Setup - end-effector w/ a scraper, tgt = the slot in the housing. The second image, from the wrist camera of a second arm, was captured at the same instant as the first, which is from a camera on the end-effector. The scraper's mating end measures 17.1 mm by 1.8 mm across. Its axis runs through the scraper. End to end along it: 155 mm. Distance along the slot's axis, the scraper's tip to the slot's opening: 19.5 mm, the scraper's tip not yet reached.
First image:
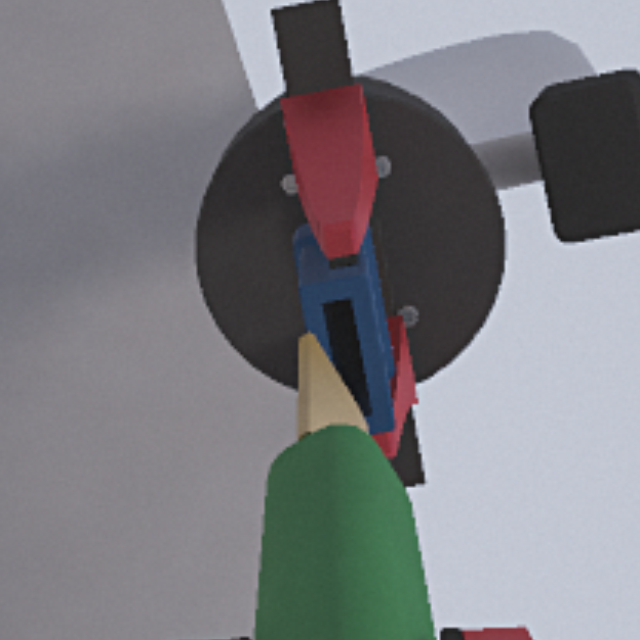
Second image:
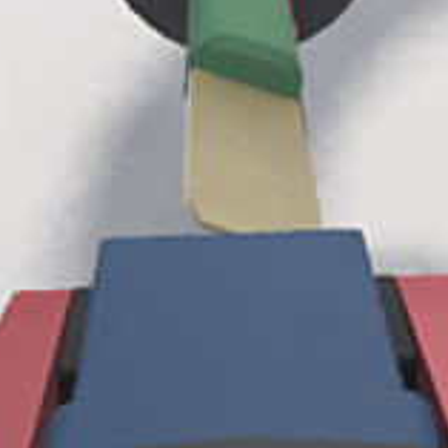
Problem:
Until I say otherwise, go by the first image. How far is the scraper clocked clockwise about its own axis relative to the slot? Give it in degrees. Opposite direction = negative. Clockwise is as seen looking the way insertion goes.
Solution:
-21
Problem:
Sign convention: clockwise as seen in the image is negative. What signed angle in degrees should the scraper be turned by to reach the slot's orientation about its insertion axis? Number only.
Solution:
-21
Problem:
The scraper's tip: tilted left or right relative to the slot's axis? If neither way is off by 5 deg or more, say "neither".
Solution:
neither
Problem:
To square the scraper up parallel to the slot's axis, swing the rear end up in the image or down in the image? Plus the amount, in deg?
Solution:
0 deg
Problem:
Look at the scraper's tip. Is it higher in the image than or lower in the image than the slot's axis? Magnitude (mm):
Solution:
Higher, 2.3 mm
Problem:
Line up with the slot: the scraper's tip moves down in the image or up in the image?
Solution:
Down
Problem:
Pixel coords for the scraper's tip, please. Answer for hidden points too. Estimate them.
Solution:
(333, 371)
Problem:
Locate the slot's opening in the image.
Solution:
(347, 359)
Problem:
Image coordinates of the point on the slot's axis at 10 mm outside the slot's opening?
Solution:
(348, 372)
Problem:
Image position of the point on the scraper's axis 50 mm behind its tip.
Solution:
(337, 452)
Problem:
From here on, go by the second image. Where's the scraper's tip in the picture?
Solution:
(255, 241)
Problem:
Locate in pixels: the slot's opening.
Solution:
(233, 286)
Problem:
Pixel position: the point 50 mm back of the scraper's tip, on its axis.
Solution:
(246, 123)
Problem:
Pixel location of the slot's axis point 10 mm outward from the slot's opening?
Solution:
(231, 253)
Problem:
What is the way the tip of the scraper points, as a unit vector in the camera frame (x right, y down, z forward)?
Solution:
[-0.02, 0.25, -0.97]
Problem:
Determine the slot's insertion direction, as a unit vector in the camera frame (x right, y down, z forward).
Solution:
[-0.02, 0.24, -0.97]
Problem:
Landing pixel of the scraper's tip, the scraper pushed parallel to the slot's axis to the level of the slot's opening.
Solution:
(260, 303)
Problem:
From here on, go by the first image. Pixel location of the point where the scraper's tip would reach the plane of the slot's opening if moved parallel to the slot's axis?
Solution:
(332, 345)
